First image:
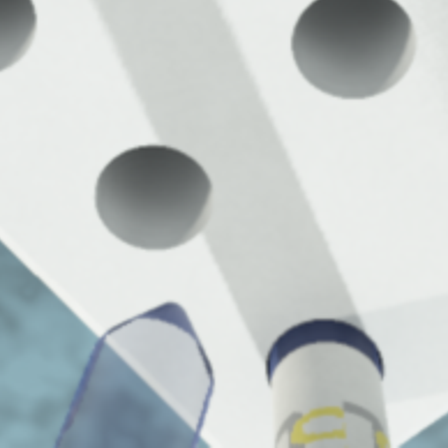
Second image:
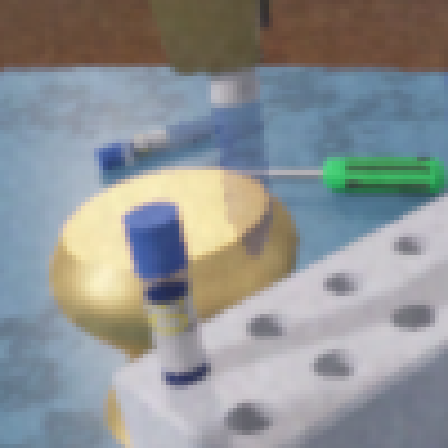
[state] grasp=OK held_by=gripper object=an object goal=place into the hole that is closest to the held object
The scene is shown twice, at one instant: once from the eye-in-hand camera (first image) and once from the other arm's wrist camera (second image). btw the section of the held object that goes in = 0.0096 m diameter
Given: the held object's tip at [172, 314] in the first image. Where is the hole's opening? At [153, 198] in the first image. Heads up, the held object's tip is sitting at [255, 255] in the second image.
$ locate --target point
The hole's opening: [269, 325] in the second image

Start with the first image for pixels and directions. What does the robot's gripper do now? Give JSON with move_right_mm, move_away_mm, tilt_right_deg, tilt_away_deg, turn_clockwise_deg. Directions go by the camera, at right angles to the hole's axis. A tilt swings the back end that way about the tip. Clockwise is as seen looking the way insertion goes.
{"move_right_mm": -1.8, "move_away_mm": -0.1, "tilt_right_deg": 10, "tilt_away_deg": 0, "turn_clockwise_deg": 0}

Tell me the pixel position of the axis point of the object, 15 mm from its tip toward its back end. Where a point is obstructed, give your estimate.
[135, 421]

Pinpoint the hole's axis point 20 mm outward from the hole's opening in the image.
[149, 321]

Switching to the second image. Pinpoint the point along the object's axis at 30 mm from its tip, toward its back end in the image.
[237, 114]

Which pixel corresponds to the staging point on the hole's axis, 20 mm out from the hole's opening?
[256, 245]

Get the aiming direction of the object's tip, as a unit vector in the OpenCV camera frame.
[0.07, 0.90, 0.44]

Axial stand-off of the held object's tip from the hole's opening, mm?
18.6 mm

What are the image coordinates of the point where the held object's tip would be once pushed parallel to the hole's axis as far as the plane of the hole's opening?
[268, 329]

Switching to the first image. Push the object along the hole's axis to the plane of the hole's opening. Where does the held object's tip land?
[174, 199]

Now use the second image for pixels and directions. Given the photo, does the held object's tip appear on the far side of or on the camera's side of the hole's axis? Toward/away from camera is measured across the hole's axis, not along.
Camera's side

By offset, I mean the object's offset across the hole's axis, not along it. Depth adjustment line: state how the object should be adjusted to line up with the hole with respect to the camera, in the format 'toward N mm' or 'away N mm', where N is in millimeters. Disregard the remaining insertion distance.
away 1.7 mm

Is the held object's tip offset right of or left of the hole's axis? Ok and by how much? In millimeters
Left, 0.4 mm

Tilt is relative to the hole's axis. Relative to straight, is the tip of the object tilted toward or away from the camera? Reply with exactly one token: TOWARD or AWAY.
TOWARD

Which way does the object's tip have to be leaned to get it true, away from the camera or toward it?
Away
